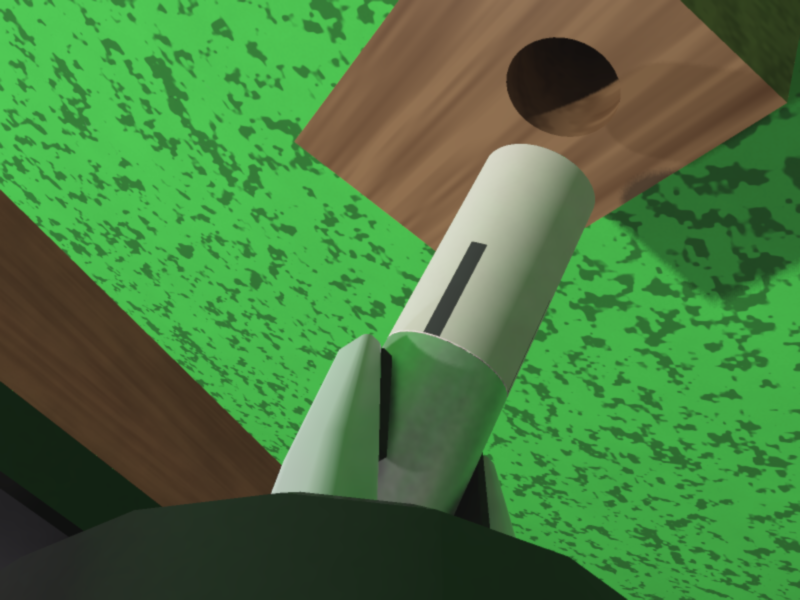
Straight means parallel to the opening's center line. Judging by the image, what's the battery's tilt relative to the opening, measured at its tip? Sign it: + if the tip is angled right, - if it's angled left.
2°
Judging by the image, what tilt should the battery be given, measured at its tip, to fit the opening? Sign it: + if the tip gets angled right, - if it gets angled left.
-2°
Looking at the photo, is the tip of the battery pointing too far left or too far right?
It's pointing too far right.
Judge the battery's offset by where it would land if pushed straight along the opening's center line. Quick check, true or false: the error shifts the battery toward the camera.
False
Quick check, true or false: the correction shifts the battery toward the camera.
True
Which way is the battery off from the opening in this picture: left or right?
right
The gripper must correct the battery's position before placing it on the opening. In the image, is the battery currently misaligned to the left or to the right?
To the right
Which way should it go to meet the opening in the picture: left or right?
Left
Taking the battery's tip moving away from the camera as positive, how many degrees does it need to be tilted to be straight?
8°
